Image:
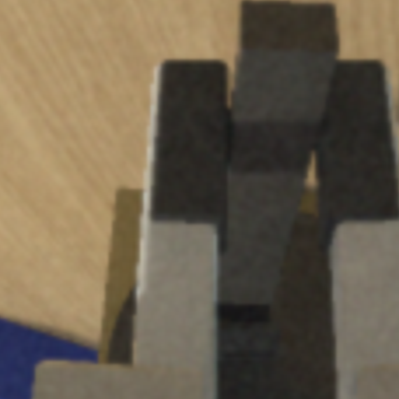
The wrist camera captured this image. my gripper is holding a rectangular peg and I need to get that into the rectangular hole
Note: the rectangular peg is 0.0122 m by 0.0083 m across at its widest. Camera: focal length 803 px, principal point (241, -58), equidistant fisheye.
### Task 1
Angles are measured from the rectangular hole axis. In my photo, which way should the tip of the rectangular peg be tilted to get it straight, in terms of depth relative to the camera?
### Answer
Away from the camera
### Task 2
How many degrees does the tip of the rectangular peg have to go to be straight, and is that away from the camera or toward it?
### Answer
2°, away from the camera
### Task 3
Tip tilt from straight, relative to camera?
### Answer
2° toward the camera.
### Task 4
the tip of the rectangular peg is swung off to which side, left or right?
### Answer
left
